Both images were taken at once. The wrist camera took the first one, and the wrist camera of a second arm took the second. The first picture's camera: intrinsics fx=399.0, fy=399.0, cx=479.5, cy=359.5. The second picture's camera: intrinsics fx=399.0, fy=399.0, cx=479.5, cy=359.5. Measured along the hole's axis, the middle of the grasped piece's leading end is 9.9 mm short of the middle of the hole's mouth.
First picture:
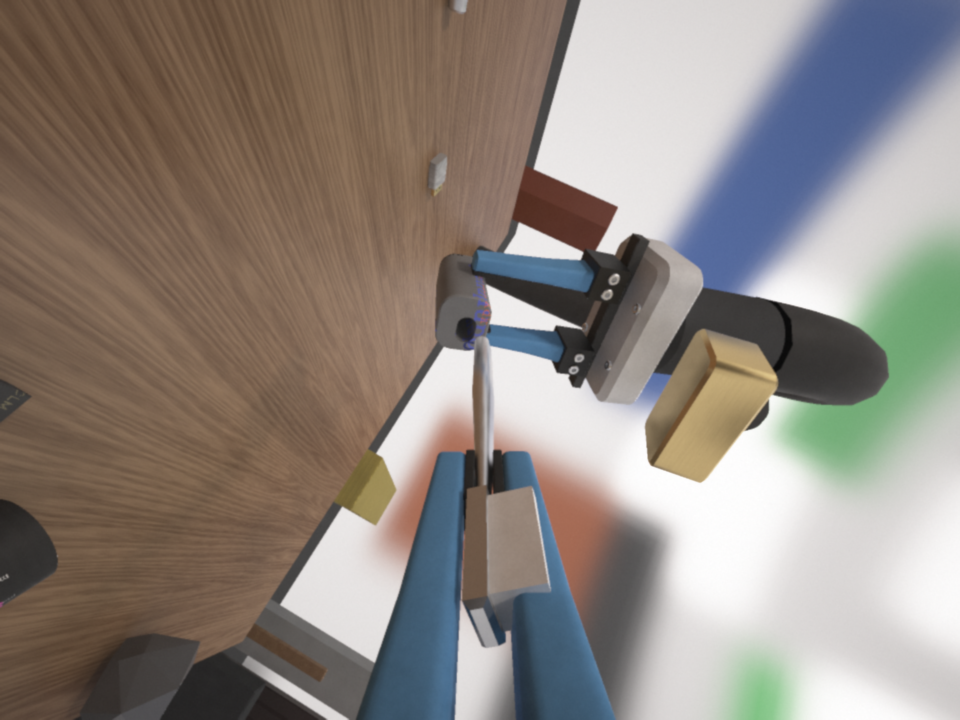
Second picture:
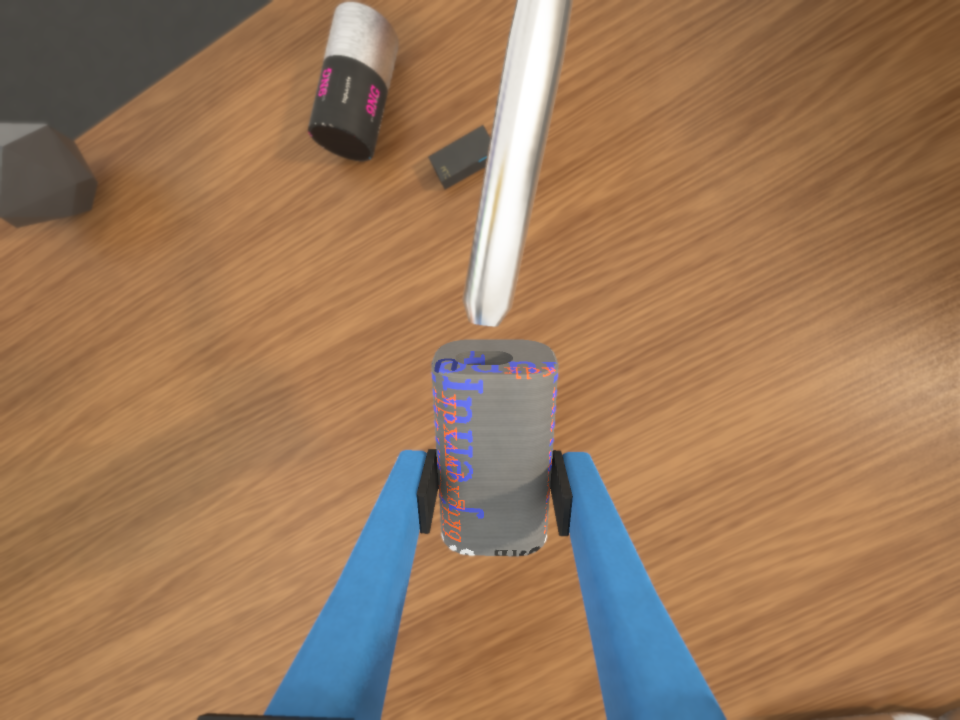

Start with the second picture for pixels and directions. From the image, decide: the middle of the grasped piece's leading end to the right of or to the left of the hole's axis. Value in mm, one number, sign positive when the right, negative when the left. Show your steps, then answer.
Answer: Leading end at (483, 323), hole at (483, 357)
Gap along the axis ≈ 9.9 mm
Pushed straight in, it lands at (483, 370)
Its miss has a component of 0.3 px to the left
Scale that way ≈ 4.68 px/mm
Offset = 0.3 / 4.68 = 0.1 mm
Final answer: -0.1

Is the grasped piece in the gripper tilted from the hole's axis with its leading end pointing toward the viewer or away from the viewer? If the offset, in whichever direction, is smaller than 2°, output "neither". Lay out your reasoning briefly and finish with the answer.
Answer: If it were straight, the grasped piece would be seen about 73° from end-on
It's seen about 81° from end-on
Its rear end leans 81 - 73 = 8° away from the viewer, so its leading end points toward the viewer
Final answer: toward

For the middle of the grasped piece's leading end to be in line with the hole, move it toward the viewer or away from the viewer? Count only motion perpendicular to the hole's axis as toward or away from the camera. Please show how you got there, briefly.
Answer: The second picture: leading end at (483, 323), hole at (483, 357)
The first picture: leading end at (483, 344), hole at (465, 330)
Let g be the gap along the axis, d the offset away from the second picture's camera, and s the offset to the right in the second picture
s ≈ -0.1 mm
In the second picture it looks 6.7 mm out along the axis: 0.93 g + 0.37 d = 6.7
In the first picture it looks 6.8 mm across the axis (right is positive): -0.97 d + 0.26 s = 6.8
Solving: g = 10.0 mm, d = -7.0 mm
Final answer: away

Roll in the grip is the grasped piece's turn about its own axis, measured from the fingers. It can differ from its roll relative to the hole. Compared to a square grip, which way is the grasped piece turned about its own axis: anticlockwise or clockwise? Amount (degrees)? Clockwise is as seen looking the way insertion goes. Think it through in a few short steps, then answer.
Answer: Across its leading end, its midline runs from (469, 322) to (496, 324)
Square in the fingers, that would run from (468, 321) to (498, 325)
So it's rolled about 15° anticlockwise
Final answer: anticlockwise, 15°

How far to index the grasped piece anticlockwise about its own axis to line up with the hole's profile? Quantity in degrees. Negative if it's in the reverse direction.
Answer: -28

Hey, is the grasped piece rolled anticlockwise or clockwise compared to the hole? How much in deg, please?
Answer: anticlockwise, 28°
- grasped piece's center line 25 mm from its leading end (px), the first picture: (483, 368)
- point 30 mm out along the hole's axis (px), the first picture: (469, 370)
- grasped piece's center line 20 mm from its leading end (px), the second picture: (503, 217)
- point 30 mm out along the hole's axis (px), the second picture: (482, 213)
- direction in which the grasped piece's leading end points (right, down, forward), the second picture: [-0.19, 0.95, 0.25]
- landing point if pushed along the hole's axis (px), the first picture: (481, 332)

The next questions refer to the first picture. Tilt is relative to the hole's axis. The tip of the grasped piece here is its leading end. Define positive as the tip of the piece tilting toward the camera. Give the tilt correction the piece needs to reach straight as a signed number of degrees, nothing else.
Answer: 13

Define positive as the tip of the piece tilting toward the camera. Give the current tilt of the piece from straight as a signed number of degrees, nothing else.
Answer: -13
